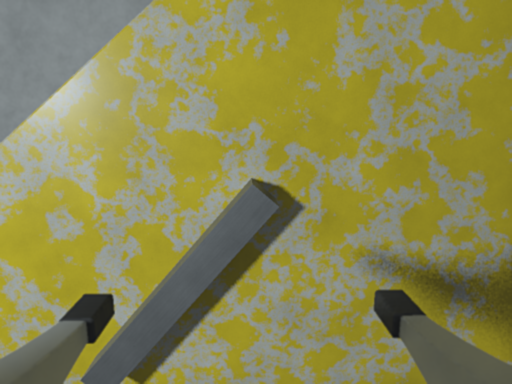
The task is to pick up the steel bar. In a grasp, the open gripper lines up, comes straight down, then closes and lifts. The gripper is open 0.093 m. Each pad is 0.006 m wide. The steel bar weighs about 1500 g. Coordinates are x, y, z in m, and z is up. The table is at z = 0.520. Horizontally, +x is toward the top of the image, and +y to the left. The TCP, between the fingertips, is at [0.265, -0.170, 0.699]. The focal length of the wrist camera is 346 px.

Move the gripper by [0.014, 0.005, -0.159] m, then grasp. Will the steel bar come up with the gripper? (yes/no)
no

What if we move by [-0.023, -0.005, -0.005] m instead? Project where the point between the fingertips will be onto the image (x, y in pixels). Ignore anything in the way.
[257, 348]

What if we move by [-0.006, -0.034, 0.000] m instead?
[339, 316]

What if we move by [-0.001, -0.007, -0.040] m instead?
[261, 262]

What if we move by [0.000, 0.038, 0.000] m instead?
[137, 303]

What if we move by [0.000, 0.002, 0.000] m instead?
[239, 302]

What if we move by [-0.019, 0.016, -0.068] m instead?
[216, 272]

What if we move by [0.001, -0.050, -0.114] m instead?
[317, 214]

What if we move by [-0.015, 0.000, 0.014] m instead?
[246, 366]
